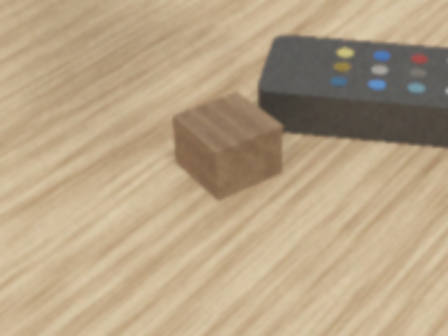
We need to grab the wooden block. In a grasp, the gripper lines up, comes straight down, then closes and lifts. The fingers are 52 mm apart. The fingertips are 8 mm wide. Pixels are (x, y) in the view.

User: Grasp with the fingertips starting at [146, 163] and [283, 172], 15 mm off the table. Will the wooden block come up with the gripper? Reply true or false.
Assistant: false
